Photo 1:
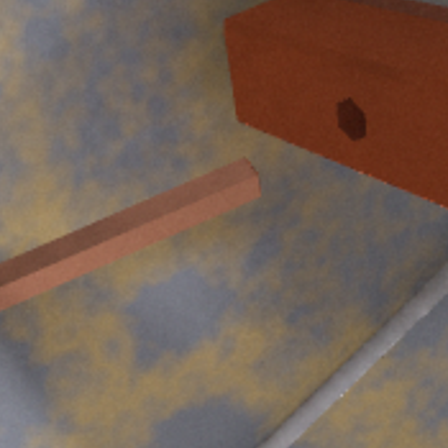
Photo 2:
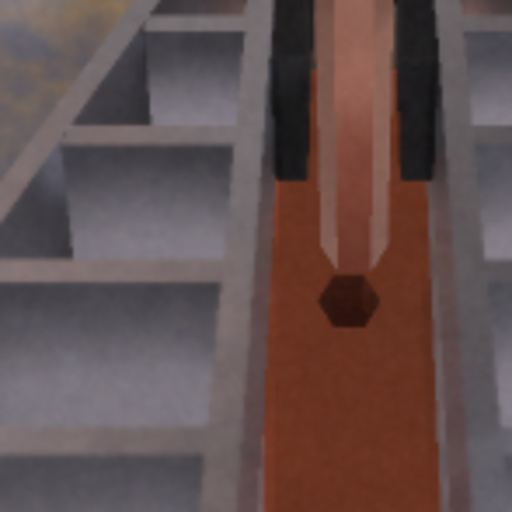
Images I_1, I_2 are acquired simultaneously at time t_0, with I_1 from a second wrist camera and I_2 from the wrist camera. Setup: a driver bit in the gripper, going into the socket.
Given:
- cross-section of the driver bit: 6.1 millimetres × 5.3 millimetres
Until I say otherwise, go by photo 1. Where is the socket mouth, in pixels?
(351, 119)
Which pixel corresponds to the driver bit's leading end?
(250, 177)
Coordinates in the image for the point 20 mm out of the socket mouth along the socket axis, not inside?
(218, 178)
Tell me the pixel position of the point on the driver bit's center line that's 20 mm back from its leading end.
(105, 240)
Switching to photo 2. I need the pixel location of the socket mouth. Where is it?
(349, 301)
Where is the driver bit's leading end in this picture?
(354, 248)
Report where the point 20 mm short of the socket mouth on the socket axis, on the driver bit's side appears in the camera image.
(355, 206)
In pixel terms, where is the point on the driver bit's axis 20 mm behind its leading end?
(354, 122)
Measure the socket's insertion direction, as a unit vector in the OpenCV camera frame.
[-0.03, 0.60, 0.80]
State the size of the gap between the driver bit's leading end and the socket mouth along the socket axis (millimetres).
17.3
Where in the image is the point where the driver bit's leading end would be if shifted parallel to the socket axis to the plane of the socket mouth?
(348, 327)
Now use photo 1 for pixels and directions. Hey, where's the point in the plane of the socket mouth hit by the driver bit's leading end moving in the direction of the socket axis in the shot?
(366, 125)
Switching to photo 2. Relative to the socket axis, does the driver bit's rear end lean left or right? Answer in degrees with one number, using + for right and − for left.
-2
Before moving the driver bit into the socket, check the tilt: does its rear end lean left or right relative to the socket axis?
left
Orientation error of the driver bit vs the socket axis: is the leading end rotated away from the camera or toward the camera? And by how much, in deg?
4° toward
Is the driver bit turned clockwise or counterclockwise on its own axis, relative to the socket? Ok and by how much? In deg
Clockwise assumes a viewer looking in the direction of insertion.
1° clockwise
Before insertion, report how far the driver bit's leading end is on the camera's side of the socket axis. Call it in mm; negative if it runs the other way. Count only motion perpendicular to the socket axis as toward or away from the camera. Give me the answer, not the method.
+2.8
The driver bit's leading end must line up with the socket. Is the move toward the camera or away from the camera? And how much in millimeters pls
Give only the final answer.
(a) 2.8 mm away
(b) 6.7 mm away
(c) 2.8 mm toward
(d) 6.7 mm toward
a
